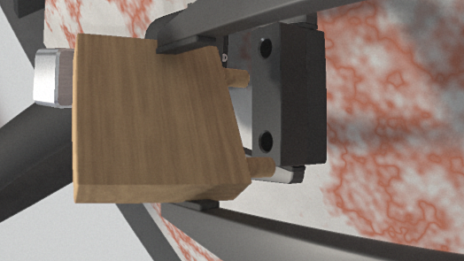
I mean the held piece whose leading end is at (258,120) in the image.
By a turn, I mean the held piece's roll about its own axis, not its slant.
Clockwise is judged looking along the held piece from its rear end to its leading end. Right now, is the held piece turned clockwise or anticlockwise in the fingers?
anticlockwise
